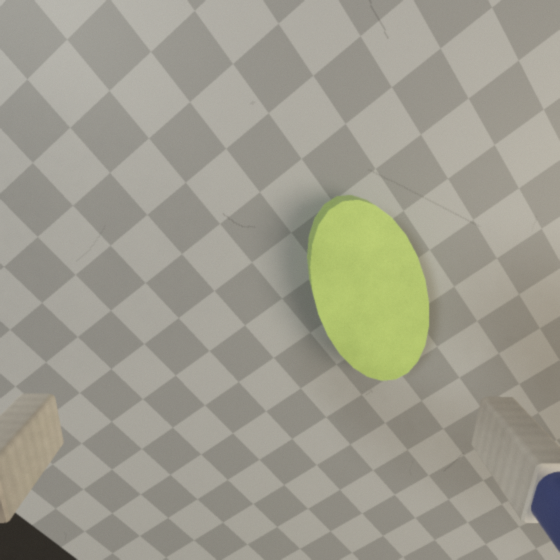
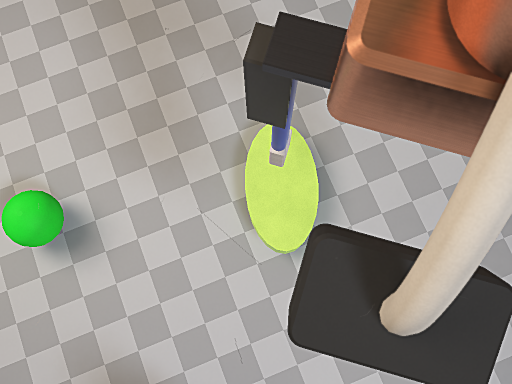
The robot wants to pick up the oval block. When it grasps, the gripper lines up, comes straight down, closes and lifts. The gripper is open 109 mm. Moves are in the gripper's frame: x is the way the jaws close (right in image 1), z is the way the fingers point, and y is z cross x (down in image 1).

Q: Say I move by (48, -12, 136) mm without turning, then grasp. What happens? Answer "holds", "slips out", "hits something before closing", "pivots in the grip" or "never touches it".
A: holds
